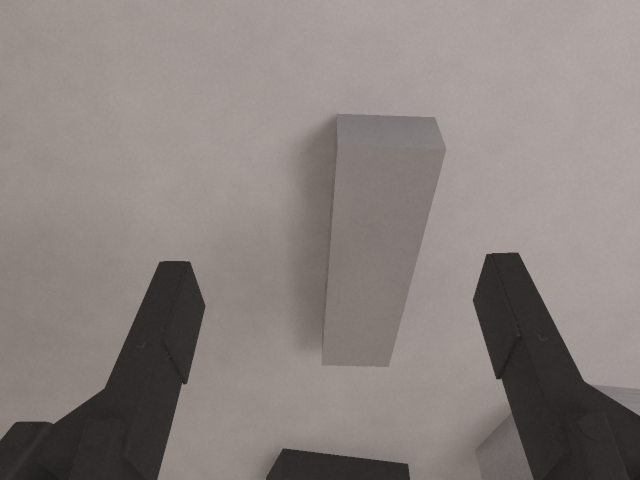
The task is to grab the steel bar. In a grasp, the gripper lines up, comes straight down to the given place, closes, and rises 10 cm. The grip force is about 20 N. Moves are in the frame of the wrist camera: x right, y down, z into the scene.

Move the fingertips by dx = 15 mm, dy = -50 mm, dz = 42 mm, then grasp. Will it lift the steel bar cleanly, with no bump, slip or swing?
No

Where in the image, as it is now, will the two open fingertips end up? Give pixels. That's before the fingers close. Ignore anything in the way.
[267, 140] and [478, 133]

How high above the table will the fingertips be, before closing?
14 mm

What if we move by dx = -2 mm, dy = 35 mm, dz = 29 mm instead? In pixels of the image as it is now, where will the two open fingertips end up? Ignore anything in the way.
[214, 377] and [442, 373]

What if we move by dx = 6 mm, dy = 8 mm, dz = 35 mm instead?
[241, 296] and [461, 291]

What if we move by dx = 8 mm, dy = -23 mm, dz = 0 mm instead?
[226, 202] and [507, 194]

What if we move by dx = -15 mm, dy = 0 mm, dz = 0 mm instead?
[145, 284] and [424, 277]
